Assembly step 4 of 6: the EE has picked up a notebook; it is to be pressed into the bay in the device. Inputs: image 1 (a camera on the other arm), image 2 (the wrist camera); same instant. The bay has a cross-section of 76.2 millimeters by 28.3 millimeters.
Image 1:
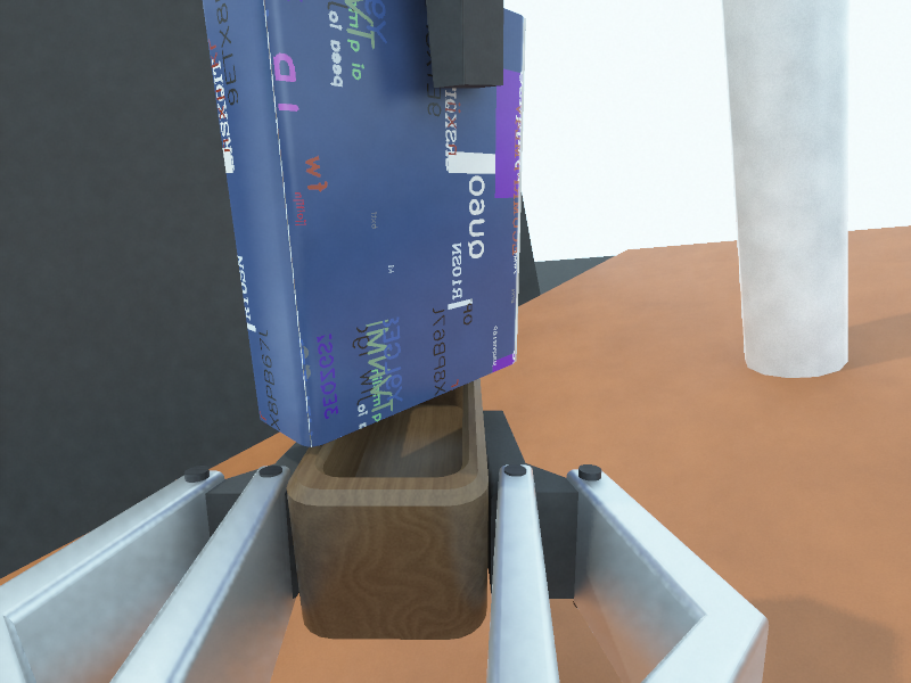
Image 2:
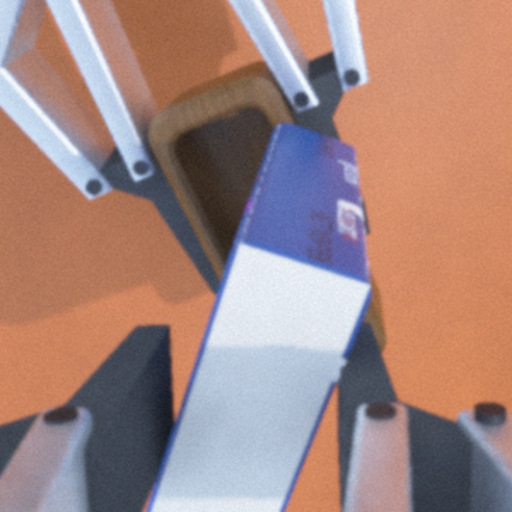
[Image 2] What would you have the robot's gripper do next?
Twist the notebook 42° counterclockwise, as seen from its back end. Move the notebook 2.7 mm left. Then slide it straight in.
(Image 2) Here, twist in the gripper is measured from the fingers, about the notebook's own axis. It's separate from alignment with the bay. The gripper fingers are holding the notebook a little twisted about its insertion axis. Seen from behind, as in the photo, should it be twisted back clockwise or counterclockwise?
Counterclockwise
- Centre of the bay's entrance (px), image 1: x=409, y=395
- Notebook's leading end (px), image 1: x=403, y=385
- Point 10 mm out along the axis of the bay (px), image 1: x=407, y=359
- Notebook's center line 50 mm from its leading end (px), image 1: x=395, y=191
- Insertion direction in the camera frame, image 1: [0.01, 0.96, 0.29]
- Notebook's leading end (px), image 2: x=278, y=249
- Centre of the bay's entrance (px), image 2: x=270, y=241
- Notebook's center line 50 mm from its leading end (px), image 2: x=263, y=330
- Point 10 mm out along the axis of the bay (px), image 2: x=267, y=254
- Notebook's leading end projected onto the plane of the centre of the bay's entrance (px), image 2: x=279, y=246
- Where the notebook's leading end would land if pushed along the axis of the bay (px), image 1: x=404, y=391
